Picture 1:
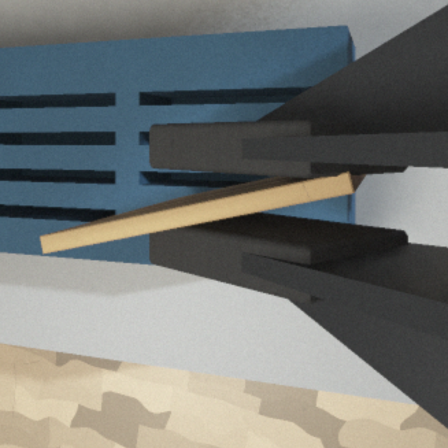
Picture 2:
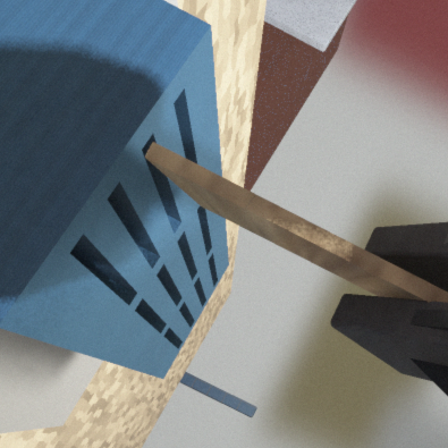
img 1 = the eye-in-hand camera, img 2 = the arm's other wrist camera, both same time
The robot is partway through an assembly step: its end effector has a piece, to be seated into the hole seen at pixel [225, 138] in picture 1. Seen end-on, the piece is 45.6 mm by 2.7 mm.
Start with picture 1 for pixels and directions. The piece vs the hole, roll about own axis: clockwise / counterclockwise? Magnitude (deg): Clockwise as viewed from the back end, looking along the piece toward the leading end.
14° counterclockwise

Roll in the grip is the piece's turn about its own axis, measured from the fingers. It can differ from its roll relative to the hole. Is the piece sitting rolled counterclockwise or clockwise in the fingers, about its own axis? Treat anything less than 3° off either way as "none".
Counterclockwise

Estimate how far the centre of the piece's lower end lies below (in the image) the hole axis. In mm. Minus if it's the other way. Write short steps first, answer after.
Leading end at [268, 183], hole at [225, 138]
Gap along the axis ≈ 5.1 mm
Pushed straight in, it lands at [272, 182]
Its miss has a component of 43.5 px down in the image
Scale that way ≈ 4.04 px/mm
Offset = 43.5 / 4.04 = 10.8 mm
Answer: 10.8

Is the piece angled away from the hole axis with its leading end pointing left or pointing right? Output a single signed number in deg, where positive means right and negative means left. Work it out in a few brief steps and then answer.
Leading end at [268, 183]
50 mm back along its center line: [212, 205]
If it were straight, that would be at [213, 203]
The difference has a component of 0.7 px left
At about 6.03 px/mm, that's 0.7 / 6.03 = 0.1 mm
Its back end leans asin(0.1 / 50) = 0° that way
Answer: 0

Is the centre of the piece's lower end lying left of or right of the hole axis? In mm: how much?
11.9 mm right

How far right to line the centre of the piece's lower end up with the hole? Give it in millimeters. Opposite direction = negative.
-11.9
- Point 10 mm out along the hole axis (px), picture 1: [214, 138]
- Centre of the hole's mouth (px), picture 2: [139, 234]
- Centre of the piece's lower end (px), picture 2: [181, 180]
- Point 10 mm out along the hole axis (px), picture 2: [182, 255]
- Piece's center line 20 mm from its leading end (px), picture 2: [273, 227]
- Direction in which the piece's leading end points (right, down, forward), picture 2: [-0.89, -0.45, -0.04]
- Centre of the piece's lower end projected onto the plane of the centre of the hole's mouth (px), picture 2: [158, 168]
